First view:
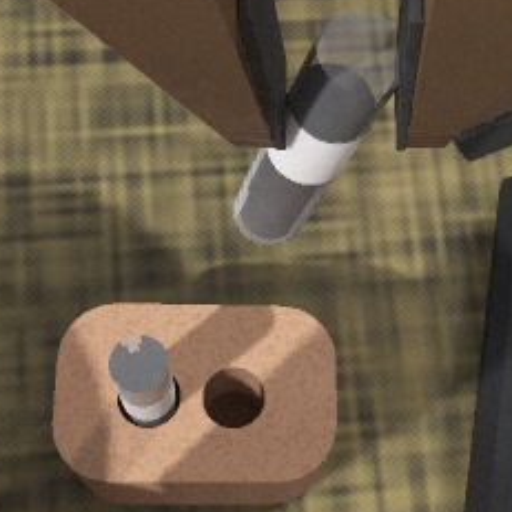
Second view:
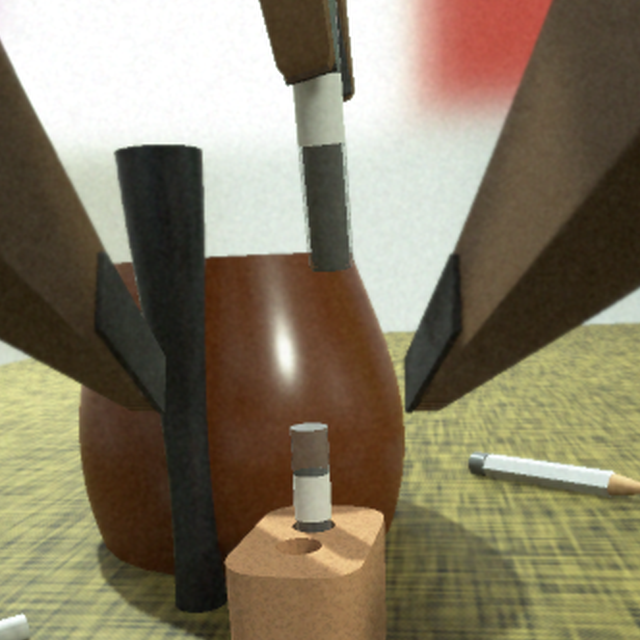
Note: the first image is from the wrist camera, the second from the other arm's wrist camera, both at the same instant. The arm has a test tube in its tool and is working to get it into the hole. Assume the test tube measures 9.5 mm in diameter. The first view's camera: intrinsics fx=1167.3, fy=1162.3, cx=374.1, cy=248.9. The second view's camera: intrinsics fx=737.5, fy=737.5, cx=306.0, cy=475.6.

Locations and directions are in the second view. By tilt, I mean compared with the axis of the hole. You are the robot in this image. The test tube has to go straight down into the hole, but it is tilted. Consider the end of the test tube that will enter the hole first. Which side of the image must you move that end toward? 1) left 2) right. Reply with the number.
1
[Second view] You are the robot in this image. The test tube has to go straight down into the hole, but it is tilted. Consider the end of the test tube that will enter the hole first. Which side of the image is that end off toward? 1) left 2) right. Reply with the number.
2
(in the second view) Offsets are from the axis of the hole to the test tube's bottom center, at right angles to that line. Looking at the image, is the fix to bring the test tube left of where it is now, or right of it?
The fix is to bring it left.
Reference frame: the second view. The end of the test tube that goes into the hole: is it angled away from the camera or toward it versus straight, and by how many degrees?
Away from the camera, 9°
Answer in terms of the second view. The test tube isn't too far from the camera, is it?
No, it isn't.
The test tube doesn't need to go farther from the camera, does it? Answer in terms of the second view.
Yes, it does.
